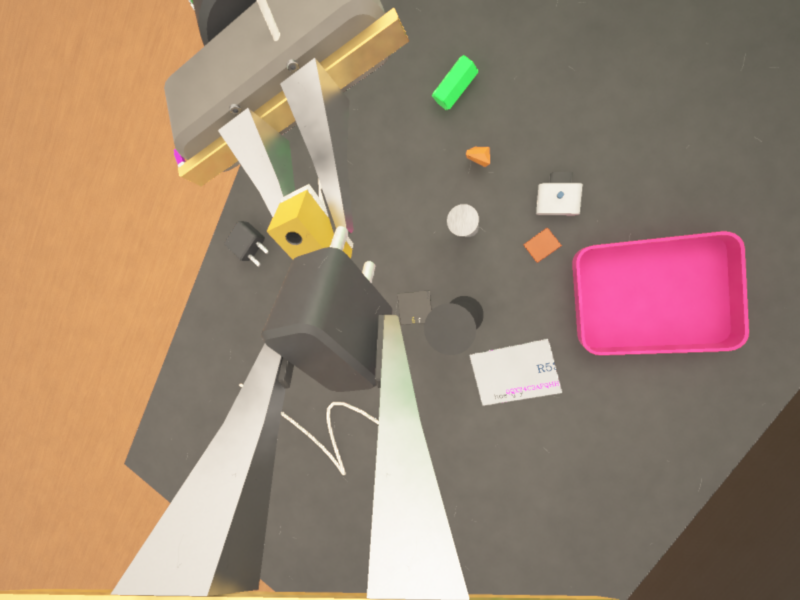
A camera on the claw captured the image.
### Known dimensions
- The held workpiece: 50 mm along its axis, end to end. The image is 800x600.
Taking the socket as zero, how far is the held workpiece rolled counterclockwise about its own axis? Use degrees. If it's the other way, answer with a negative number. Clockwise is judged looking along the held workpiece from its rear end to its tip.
1
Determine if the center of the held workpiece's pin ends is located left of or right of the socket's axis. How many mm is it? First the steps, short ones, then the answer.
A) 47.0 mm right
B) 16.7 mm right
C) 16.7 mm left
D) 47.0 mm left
Tip at [356, 248], socket at [309, 256]
Gap along the axis ≈ 0.9 mm
Pushed straight in, it lands at [357, 246]
Its miss has a component of 44.5 px right
Scale that way ≈ 2.67 px/mm
Offset = 44.5 / 2.67 = 16.7 mm
Final answer: B
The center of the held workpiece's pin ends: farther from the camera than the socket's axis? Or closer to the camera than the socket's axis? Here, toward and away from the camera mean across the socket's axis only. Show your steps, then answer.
Tip at [356, 248], socket at [309, 256]
Gap along the axis ≈ 0.9 mm
Pushed straight in, it lands at [357, 246]
Its miss has a component of 20.3 px closer to the camera
Scale that way ≈ 2.02 px/mm
Offset = 20.3 / 2.02 = 10.0 mm
Final answer: closer
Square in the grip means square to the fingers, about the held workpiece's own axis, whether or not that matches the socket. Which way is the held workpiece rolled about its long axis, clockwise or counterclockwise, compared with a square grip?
counterclockwise
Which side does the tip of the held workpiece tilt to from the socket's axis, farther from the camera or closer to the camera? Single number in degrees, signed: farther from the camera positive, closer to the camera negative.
-9
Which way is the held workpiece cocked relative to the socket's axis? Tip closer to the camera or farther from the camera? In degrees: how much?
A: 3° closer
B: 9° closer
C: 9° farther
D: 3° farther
B
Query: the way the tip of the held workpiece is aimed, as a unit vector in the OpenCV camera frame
[0.13, -0.79, 0.60]
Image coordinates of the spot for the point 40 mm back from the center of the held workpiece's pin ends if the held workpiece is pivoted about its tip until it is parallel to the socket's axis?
[344, 330]
